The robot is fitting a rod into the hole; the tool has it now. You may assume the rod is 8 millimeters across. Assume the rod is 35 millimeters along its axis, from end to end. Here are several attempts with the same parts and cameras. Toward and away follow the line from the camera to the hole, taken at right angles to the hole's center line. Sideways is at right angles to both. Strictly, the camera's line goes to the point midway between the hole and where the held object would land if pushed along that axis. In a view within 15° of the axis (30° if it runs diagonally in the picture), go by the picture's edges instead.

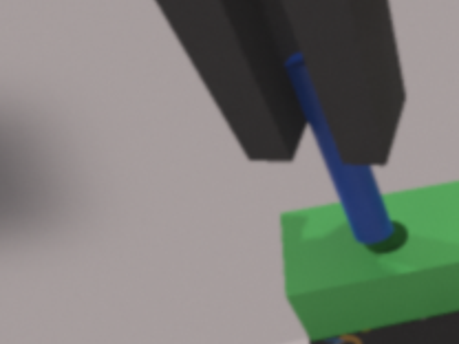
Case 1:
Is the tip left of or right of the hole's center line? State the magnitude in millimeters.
Left, 2 mm
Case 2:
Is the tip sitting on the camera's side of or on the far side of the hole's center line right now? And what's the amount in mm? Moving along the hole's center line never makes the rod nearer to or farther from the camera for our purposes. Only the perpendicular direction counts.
Camera's side, 1 mm
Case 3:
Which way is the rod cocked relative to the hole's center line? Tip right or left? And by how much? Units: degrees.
Right, 1°
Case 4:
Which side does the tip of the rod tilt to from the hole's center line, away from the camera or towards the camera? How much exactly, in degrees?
Towards, 16°
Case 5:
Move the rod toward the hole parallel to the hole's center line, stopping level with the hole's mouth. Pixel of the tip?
[377, 241]
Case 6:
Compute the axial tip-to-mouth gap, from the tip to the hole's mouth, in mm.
2 mm

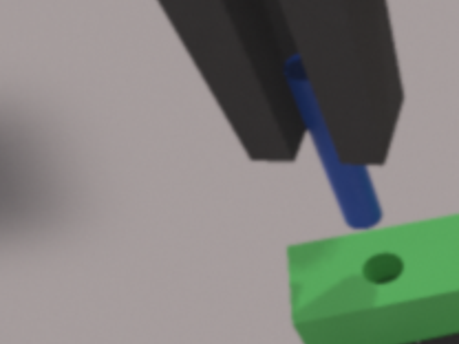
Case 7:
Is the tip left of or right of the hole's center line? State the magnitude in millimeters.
0 mm
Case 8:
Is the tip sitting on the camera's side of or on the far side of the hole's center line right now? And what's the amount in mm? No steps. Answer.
0 mm
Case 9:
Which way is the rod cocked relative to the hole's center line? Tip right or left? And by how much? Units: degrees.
0°
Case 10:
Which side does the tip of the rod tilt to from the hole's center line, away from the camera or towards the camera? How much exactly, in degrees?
0°
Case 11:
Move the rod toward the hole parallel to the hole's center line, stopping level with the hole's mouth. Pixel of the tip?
[383, 268]
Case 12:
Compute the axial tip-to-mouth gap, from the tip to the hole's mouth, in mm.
17 mm

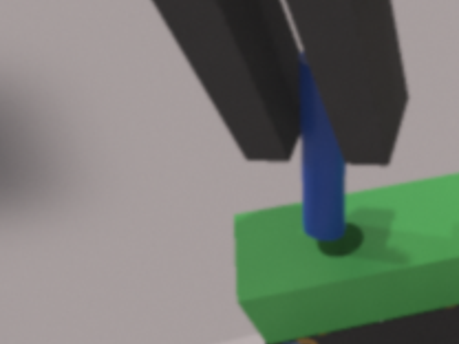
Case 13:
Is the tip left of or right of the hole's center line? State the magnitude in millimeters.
Left, 2 mm
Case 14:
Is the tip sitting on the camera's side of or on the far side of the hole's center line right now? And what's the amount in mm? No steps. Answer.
Far side, 3 mm
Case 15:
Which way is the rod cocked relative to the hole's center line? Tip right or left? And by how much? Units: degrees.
Left, 20°
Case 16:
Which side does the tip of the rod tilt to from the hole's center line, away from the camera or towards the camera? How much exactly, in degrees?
Towards, 7°
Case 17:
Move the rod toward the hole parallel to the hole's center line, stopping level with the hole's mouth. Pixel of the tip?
[326, 234]
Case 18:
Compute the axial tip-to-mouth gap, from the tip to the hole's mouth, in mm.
2 mm

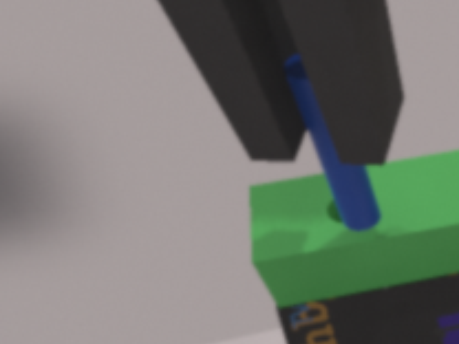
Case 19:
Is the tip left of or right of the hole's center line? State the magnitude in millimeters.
Right, 2 mm
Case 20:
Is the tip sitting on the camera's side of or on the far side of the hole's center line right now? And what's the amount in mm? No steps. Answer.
Camera's side, 9 mm
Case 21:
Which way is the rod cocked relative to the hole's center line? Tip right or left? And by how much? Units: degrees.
Left, 1°
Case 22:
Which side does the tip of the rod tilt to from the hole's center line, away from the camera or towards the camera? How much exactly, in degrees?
Towards, 1°
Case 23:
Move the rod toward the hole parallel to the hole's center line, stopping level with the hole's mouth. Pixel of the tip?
[367, 232]
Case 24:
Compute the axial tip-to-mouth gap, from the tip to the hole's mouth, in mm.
4 mm
